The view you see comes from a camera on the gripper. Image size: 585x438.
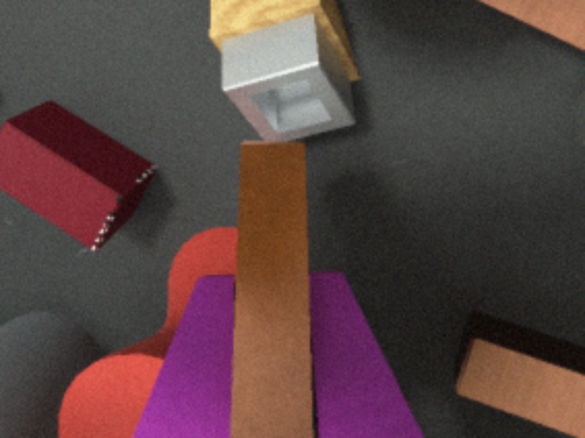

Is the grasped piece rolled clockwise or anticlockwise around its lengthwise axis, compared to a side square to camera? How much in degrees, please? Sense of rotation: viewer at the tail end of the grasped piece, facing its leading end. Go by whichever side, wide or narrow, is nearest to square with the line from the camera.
anticlockwise, 1 degree

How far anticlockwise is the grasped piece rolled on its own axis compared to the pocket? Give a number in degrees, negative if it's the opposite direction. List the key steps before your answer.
Across its leading end, its midline runs from [247, 157] to [299, 157]
Matched to the pocket, that would run from [249, 162] to [297, 153]
So it's rolled about 22° clockwise
=> -22

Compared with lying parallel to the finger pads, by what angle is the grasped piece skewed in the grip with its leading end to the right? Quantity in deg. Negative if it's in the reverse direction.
2

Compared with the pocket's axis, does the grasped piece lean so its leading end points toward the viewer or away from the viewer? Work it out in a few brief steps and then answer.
If it were straight, the grasped piece would be seen about 59° from end-on
It's seen about 64° from end-on
Its tail end leans 64 - 59 = 5° away from the viewer, so its leading end points toward the viewer
=> toward

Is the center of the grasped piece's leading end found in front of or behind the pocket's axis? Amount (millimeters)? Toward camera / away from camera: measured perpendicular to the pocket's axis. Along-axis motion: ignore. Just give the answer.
in front, 7.8 mm

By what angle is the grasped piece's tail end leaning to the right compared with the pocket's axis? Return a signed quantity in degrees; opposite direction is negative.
-3

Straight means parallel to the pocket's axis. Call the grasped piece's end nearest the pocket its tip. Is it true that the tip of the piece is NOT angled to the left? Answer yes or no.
yes
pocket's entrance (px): [291, 108]
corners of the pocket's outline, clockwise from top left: [248, 95], [306, 79], [332, 119], [278, 133]
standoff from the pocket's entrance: 16.6 mm
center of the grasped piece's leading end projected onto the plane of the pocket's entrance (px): [270, 87]
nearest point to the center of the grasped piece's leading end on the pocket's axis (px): [296, 176]
